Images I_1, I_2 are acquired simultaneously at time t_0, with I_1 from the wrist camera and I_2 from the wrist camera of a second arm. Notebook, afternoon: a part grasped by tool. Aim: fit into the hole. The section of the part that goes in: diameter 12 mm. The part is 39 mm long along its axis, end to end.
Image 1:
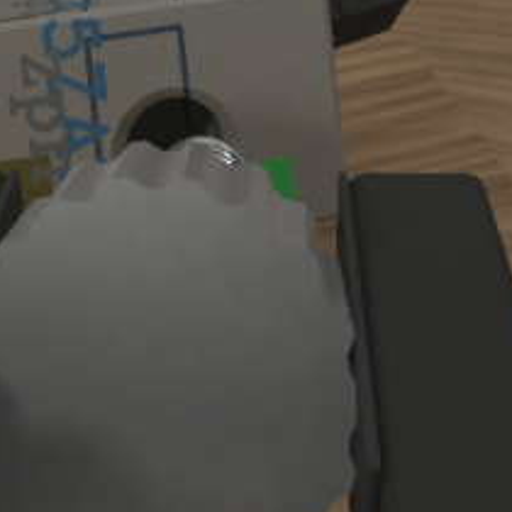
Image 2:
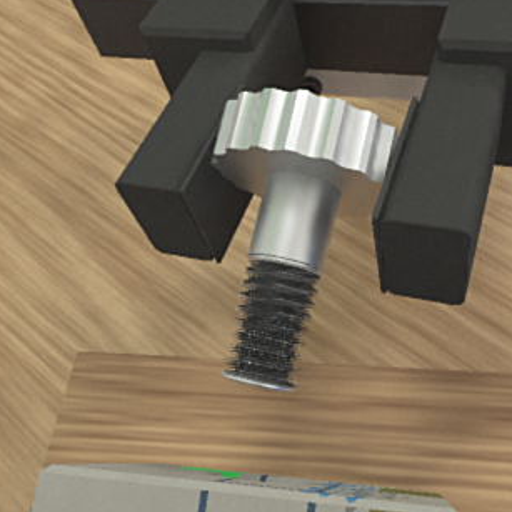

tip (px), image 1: (202, 188)
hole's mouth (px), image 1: (176, 152)
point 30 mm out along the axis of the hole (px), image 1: (189, 292)
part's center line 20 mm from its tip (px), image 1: (182, 270)
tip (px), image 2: (257, 384)
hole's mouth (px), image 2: (266, 478)
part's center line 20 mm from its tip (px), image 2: (288, 252)
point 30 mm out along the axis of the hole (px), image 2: (288, 275)
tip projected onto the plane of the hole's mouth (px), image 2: (246, 476)
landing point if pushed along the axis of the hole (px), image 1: (194, 141)
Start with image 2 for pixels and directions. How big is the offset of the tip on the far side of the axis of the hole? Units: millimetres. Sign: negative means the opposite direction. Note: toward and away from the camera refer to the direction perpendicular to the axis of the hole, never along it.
0
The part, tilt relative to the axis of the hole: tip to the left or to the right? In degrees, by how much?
6 degrees left
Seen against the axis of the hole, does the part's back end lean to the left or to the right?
right
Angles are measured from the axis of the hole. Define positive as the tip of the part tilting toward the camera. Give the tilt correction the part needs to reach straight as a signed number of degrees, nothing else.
9
